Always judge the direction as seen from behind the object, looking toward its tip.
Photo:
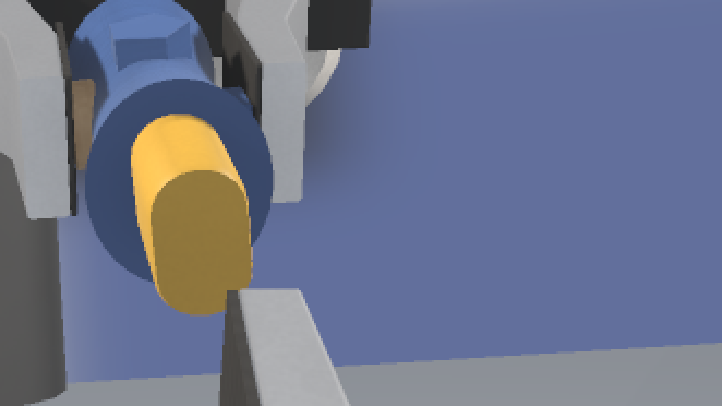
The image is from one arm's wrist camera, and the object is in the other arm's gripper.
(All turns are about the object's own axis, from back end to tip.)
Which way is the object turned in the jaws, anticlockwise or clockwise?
clockwise
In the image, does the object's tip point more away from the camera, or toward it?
toward
